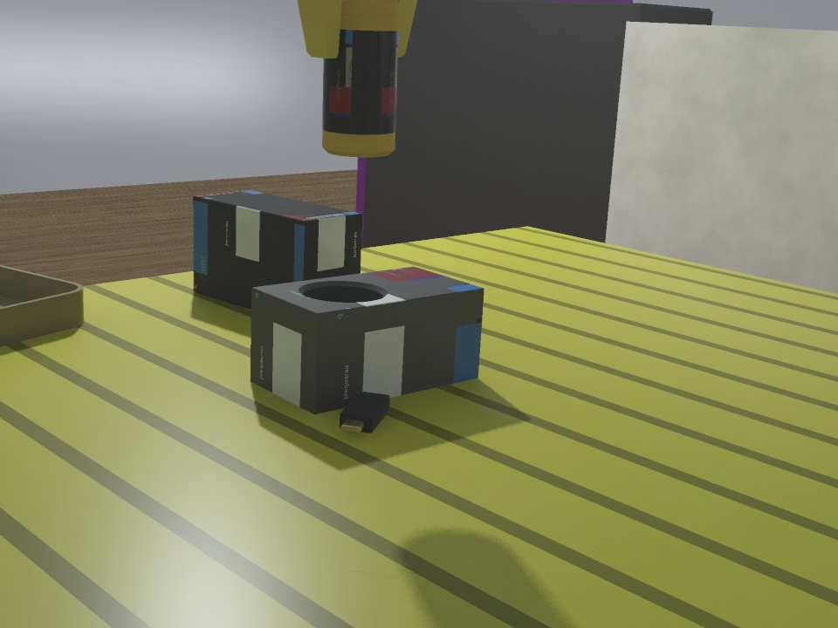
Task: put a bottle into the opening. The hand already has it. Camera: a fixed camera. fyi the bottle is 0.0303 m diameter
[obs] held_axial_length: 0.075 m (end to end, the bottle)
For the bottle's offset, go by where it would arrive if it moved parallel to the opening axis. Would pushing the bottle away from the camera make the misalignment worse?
No
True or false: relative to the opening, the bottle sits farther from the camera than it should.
False
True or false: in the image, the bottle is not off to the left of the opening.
True
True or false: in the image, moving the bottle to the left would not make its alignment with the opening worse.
True
